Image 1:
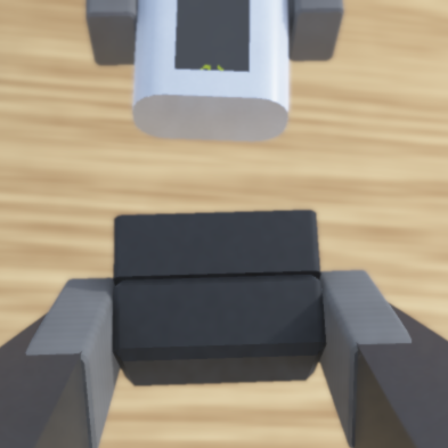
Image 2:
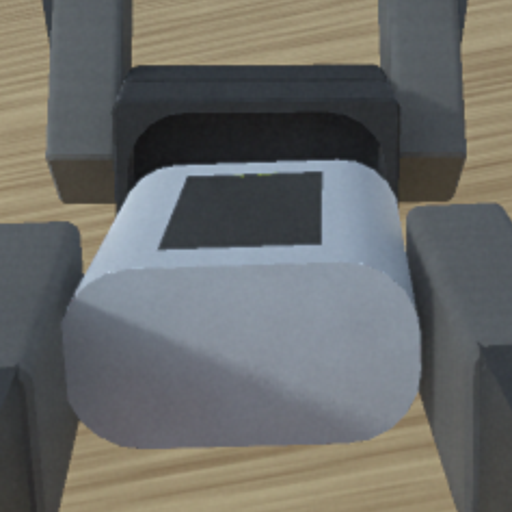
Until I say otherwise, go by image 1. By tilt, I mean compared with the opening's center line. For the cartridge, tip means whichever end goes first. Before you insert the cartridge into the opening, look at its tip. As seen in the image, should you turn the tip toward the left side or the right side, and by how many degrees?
The right side, 3 degrees
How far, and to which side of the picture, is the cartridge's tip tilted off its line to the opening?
3° to the left
